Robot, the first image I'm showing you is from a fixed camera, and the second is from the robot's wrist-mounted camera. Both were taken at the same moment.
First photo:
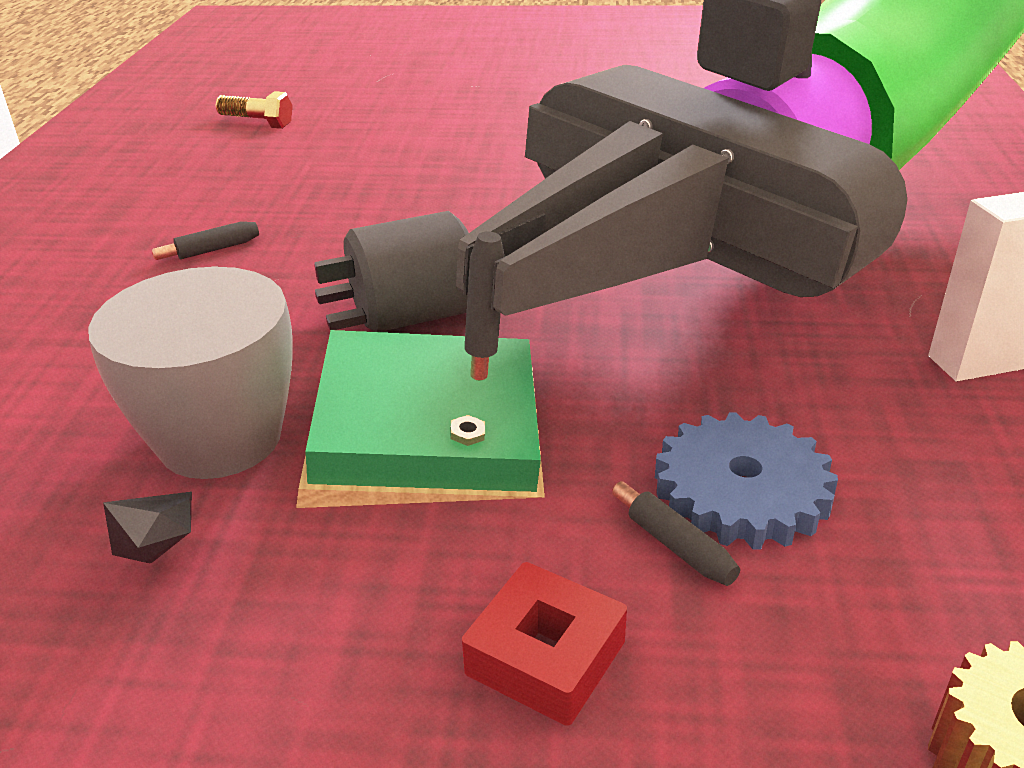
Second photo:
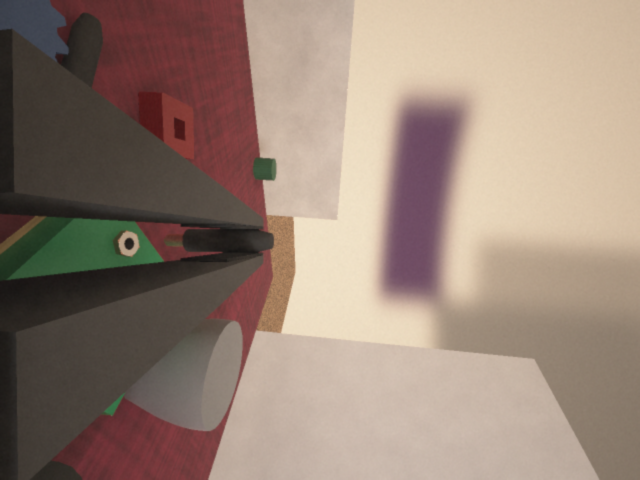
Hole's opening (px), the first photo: (467, 427)
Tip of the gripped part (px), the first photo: (478, 377)
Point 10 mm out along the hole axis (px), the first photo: (469, 402)
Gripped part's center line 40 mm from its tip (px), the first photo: (487, 265)
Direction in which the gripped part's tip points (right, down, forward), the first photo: [-0.08, 0.81, 0.58]
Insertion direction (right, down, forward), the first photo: [-0.08, 0.81, 0.58]
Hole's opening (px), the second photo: (129, 243)
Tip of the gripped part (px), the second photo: (166, 240)
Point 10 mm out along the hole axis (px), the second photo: (148, 244)
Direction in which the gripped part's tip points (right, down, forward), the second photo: [-0.99, -0.01, 0.13]
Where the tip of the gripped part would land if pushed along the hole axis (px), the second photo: (126, 239)
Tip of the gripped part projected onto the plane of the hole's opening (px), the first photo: (475, 427)

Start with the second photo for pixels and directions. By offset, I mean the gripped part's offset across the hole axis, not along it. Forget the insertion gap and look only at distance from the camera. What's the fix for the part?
Move it away from the camera.

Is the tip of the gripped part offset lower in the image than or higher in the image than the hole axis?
Higher

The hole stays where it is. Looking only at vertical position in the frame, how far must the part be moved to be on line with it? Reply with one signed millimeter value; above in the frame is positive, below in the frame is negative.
-2 mm

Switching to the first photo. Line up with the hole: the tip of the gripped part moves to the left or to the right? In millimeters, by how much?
Left, 2 mm

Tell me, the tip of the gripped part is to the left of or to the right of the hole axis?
Right
